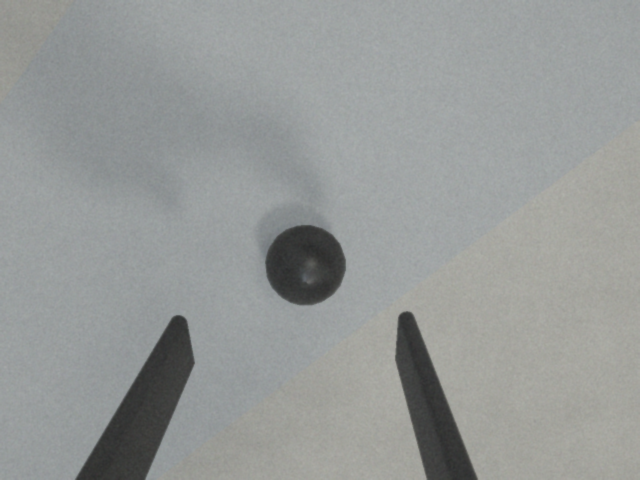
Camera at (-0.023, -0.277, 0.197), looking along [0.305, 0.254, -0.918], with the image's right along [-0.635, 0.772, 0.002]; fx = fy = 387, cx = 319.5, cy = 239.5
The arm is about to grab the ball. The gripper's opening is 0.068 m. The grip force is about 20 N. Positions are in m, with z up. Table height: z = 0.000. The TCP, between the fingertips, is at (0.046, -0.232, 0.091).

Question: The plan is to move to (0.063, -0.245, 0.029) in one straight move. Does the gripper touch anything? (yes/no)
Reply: yes

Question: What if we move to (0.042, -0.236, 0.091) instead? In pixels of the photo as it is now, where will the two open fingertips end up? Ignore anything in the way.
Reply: (187, 326) and (394, 323)

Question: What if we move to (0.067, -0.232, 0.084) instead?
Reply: (167, 363) and (352, 360)

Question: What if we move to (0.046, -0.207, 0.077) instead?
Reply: (259, 351) and (437, 348)
